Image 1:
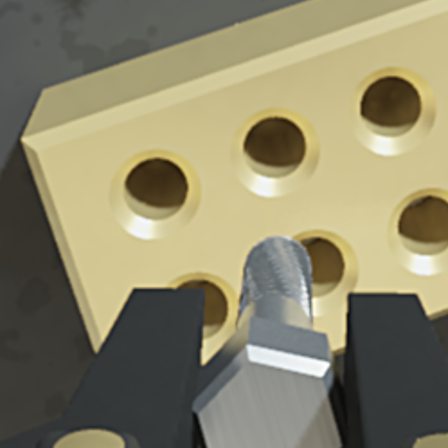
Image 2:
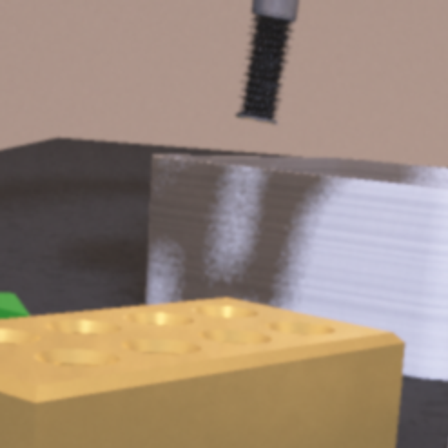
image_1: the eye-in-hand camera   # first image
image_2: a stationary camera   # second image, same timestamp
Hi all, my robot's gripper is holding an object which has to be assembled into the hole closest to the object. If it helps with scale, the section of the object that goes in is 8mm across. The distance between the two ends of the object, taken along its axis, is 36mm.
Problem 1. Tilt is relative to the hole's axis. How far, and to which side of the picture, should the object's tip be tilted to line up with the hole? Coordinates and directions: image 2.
5.6° to the right
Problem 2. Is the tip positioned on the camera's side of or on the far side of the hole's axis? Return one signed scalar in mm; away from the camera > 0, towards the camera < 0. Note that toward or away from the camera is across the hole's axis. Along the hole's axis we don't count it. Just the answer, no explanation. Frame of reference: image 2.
2
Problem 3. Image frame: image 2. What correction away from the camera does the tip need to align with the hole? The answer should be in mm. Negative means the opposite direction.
-2
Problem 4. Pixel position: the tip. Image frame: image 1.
[277, 268]
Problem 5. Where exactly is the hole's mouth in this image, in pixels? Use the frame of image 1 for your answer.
[275, 151]
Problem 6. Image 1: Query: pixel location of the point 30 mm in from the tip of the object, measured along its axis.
[271, 395]
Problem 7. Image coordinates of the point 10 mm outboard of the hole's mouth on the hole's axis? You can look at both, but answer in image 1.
[279, 176]
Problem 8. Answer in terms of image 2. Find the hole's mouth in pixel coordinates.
[235, 336]
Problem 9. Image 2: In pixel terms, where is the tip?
[257, 120]
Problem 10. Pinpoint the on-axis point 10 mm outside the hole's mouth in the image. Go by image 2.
[238, 280]
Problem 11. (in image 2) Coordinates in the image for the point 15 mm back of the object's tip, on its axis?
[271, 30]
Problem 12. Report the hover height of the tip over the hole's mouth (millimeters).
37 mm
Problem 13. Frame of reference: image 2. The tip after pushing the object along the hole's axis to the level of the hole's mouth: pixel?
[243, 335]
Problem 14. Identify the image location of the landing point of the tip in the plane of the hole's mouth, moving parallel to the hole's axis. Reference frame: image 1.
[261, 156]
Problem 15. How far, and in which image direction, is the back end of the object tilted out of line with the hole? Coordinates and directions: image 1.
3.9° to the left
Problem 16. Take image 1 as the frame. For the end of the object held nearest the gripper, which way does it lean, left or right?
left
